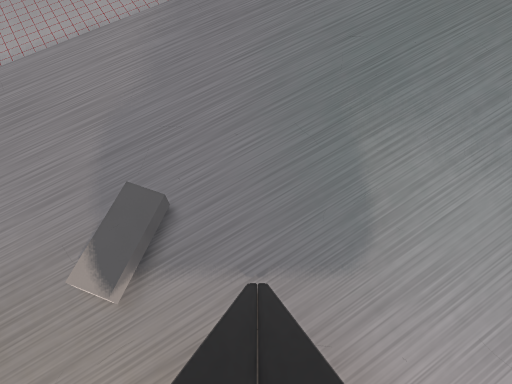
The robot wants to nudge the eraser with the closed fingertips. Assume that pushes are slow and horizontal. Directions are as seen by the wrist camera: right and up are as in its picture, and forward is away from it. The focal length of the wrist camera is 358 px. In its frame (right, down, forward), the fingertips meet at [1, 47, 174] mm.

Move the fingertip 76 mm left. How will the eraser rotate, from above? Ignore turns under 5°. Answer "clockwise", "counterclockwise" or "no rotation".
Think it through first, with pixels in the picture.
The push goes from [257, 287] to [102, 287].
In the picture, it goes mostly left.
The center of mass is at [122, 239].
The push's line passes below the center of mass.
Pushing left, below the center of mass, turns it clockwise.
Answer: clockwise

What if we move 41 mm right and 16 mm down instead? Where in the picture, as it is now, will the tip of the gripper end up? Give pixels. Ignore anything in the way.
[342, 321]
